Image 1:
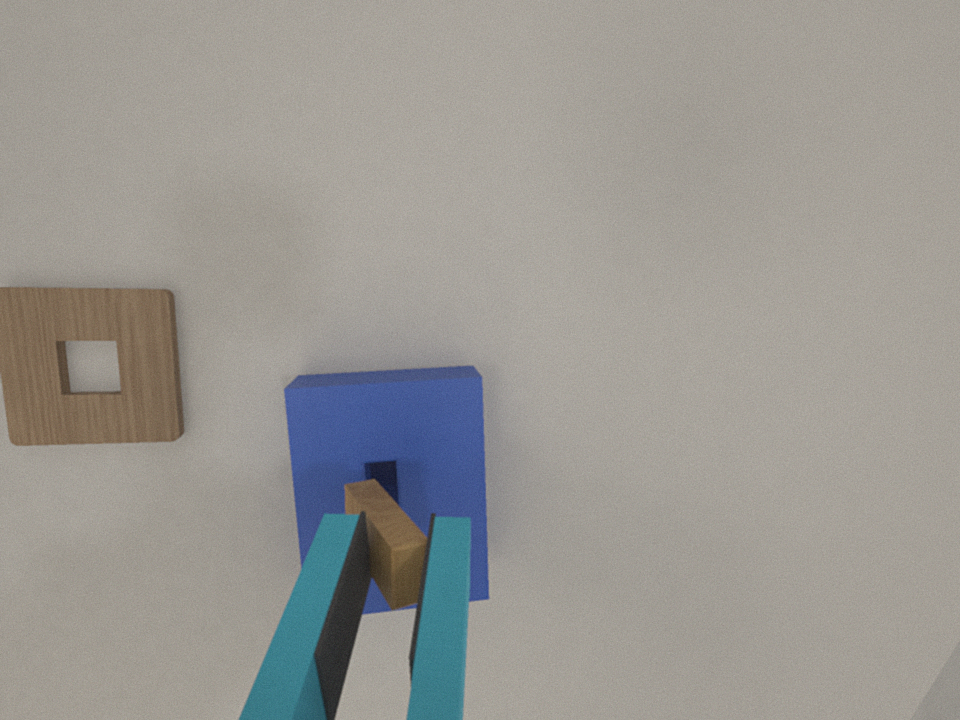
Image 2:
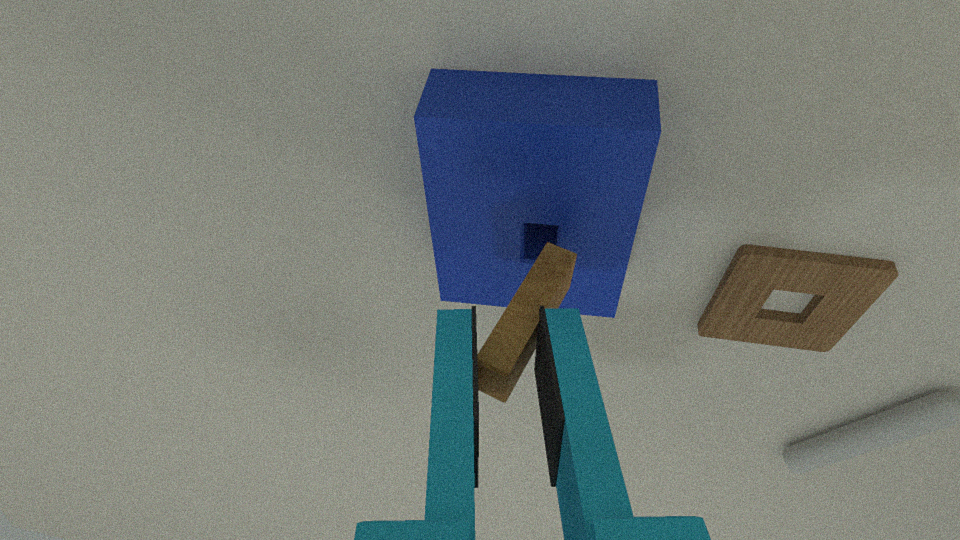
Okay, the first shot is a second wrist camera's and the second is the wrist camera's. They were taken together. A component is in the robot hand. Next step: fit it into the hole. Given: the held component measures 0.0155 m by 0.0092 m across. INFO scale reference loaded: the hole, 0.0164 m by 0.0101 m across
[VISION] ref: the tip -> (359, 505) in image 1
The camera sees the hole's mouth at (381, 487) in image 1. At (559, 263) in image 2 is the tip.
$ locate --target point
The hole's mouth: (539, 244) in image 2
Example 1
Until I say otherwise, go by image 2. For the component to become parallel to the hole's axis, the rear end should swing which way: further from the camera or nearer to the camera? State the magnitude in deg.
0°
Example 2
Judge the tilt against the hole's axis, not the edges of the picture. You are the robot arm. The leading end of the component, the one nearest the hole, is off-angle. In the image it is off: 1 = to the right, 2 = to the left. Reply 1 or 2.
1
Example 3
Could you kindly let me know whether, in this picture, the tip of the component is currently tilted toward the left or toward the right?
The tip is tilted toward the right.
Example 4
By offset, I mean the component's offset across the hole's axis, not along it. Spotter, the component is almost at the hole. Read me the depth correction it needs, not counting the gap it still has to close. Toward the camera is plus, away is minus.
-1.8 mm
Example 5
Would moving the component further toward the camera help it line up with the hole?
No
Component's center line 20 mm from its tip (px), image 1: (379, 532)
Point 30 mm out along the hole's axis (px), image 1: (377, 532)
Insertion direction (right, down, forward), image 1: [-0.15, -0.16, 0.98]
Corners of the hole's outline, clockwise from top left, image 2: (523, 224), (558, 227), (554, 263), (522, 260)
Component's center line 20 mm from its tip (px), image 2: (530, 313)
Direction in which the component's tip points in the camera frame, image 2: [0.48, -0.69, 0.55]
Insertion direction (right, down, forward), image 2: [0.15, -0.77, 0.62]
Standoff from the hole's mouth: 8.2 mm
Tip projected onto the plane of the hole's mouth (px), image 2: (561, 242)
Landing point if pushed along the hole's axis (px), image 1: (361, 494)
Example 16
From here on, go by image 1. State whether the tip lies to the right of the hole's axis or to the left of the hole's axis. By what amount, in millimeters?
6.0 mm left
